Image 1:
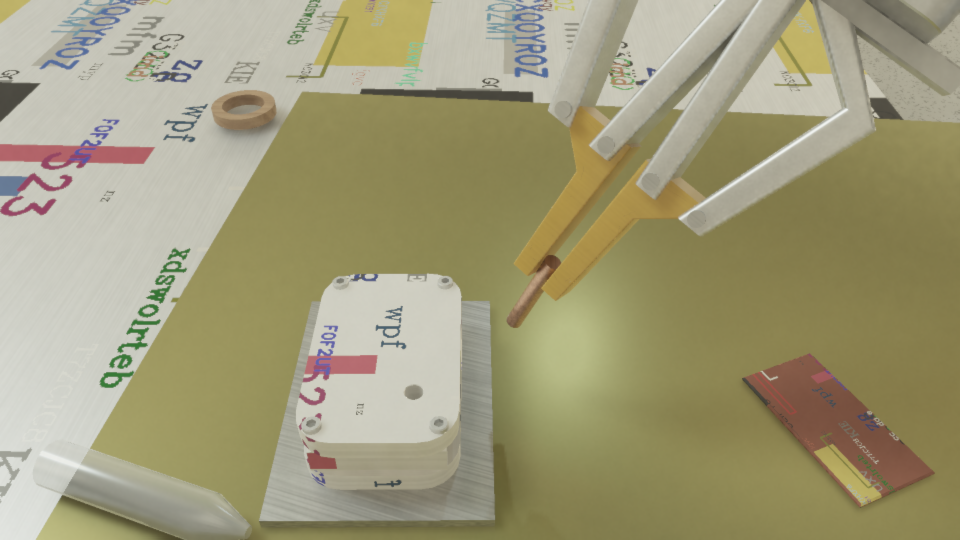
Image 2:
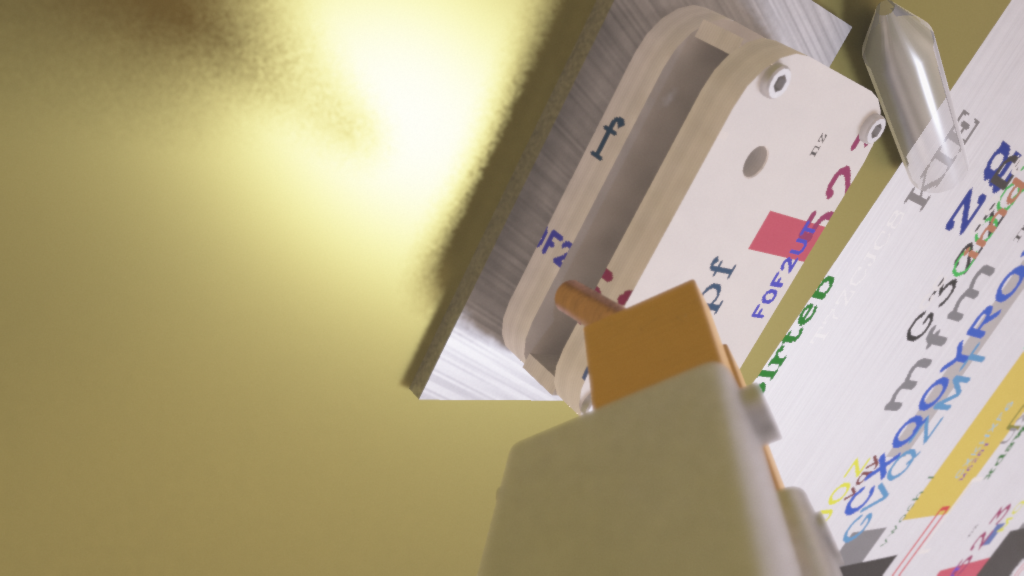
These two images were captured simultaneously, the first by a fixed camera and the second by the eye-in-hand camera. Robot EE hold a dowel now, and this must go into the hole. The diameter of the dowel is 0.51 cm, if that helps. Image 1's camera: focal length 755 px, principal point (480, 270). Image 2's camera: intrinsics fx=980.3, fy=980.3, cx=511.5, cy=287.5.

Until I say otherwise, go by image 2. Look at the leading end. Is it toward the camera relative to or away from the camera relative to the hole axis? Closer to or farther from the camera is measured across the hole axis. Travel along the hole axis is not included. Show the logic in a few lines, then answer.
Image 2: leading end at (570, 296), hole at (755, 162)
Image 1: leading end at (513, 321), hole at (413, 391)
Let g be the gap along the axis, d the offset away from image 2's camera, and s the offset downward in image 2
s ≈ 33.0 mm
In image 2 it looks -12.4 mm out along the axis: 0.86 g + 0.51 d - 0.06 s = -12.4
In image 1 it looks 33.4 mm across the axis (right is positive): -0.94 d + 0.33 s = 33.4
Solving: g = 2.1 mm, d = -23.9 mm
=> toward
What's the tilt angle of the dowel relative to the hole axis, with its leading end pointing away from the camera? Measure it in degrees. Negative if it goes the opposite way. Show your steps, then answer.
If it were straight, the dowel would be seen about 55° from end-on
It's seen about 34° from end-on
Its tail end leans 55 - 34 = 21° toward the camera, so its leading end points away from the camera
=> 21
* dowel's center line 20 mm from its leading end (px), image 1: (537, 286)
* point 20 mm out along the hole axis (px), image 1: (409, 344)
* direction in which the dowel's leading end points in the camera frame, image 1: [-0.31, 0.58, 0.76]
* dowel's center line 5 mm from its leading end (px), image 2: (586, 306)
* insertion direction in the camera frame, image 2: [-0.59, -0.52, 0.62]
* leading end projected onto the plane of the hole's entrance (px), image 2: (561, 289)
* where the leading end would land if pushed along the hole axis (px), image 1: (513, 326)
